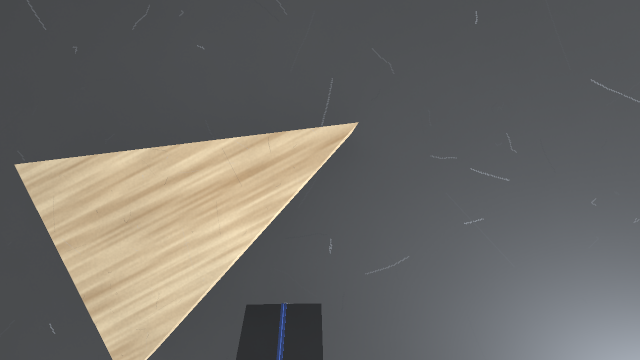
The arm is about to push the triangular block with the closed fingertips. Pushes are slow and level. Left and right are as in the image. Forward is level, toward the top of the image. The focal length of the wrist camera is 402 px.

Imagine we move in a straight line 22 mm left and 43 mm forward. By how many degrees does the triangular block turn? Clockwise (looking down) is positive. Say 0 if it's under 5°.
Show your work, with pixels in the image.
The push goes from (284, 316) to (220, 189).
In the image, it goes mostly up.
The center of mass is at (179, 219).
The push's line passes right of the center of mass.
Pushing up, right of the center of mass, turns it counterclockwise.
Answer: -18

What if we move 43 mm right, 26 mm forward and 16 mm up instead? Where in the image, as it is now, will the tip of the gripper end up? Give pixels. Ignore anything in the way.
(423, 244)
